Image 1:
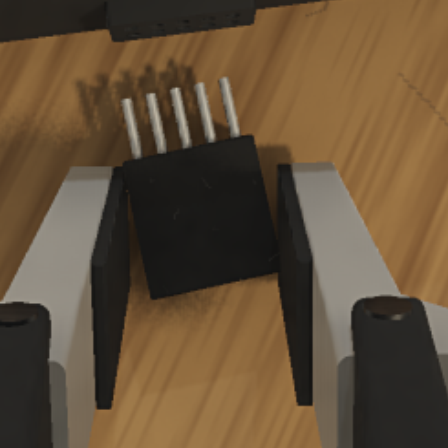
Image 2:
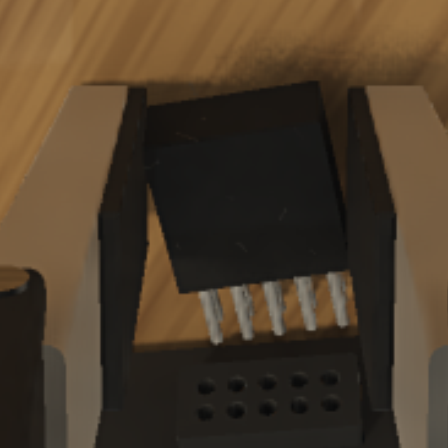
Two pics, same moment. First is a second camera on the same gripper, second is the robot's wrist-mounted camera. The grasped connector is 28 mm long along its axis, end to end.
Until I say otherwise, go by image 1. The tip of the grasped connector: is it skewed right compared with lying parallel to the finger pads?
no
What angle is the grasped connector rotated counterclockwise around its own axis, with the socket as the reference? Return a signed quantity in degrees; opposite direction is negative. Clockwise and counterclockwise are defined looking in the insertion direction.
0
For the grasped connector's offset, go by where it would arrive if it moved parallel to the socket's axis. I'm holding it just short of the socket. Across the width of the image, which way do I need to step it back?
To the right.
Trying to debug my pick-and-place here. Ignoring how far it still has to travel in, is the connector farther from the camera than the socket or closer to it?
Farther
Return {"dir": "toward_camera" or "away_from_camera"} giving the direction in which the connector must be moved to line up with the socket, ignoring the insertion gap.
{"dir": "toward_camera"}
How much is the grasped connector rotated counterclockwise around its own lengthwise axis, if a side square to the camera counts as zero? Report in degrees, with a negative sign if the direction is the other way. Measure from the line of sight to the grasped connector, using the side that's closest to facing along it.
0
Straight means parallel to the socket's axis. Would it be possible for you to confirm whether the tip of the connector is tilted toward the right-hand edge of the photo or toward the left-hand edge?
It is tilted toward the left-hand edge.
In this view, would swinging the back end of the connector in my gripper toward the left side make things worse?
No
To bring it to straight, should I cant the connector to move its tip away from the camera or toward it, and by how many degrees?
Tip away from the camera, 8°
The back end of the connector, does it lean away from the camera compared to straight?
Yes
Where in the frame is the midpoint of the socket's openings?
(182, 25)
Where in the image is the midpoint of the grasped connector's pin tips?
(174, 89)
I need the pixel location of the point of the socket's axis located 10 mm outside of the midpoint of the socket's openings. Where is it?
(192, 95)
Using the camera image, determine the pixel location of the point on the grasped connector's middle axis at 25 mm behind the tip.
(212, 263)
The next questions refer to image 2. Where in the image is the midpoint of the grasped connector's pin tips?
(280, 319)
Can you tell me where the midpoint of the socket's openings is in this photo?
(267, 394)
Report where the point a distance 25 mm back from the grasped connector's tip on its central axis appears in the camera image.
(235, 134)
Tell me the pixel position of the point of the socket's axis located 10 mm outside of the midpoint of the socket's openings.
(258, 335)
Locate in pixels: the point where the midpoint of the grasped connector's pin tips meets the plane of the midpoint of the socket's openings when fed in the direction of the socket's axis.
(287, 368)
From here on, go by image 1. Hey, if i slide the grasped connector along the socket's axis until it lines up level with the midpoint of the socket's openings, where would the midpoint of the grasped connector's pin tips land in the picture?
(167, 33)
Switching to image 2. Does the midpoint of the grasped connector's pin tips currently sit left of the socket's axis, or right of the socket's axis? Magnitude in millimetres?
right, 2.6 mm
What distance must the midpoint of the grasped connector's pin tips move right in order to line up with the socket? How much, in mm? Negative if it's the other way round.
-2.6
